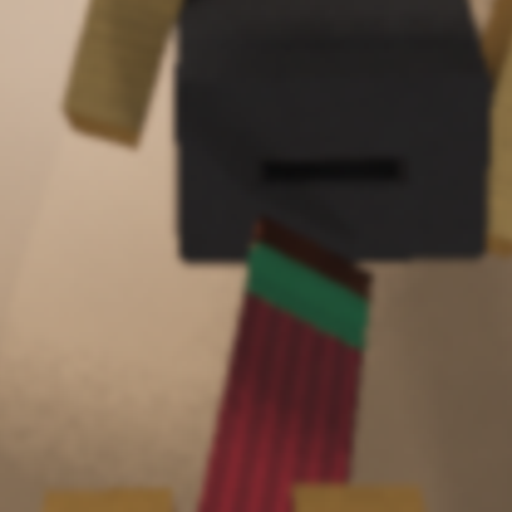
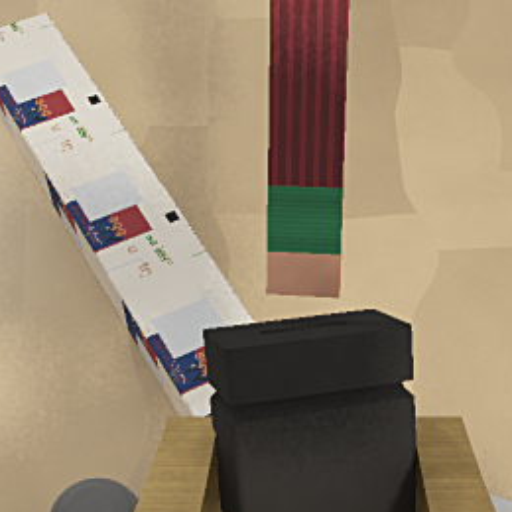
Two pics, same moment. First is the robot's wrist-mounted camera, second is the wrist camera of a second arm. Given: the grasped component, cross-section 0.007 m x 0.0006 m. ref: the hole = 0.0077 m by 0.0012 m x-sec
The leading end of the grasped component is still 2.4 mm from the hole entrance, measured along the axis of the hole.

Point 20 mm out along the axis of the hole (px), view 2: (288, 98)
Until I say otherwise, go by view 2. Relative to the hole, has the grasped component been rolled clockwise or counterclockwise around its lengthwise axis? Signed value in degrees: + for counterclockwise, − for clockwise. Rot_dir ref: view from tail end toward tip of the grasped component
-29
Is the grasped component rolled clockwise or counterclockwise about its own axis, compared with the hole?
Clockwise
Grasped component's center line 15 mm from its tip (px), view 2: (306, 129)
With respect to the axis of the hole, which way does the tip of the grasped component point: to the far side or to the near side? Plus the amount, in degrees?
Near side, 1°
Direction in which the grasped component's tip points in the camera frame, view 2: [-0.03, 0.96, 0.29]
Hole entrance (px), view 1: (332, 172)
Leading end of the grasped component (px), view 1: (315, 247)
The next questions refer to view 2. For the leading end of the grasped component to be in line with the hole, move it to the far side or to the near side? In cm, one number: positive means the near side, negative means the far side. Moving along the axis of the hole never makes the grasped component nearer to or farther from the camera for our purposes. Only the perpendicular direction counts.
0.4
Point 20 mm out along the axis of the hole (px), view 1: (349, 327)
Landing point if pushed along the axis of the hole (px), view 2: (304, 320)
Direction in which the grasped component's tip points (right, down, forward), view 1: [0.09, -0.51, 0.86]
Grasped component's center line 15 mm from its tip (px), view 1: (296, 365)
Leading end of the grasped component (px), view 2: (302, 295)
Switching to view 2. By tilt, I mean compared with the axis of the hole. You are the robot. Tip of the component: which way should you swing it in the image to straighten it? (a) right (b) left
a
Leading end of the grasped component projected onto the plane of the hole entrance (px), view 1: (314, 230)
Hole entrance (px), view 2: (304, 327)
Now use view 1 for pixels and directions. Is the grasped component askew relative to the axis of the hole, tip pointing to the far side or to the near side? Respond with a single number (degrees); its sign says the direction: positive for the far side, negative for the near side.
1
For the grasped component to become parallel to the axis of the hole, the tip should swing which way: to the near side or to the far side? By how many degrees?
Near side, 1°
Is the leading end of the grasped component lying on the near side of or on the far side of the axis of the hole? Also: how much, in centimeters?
Far side, 0.3 cm
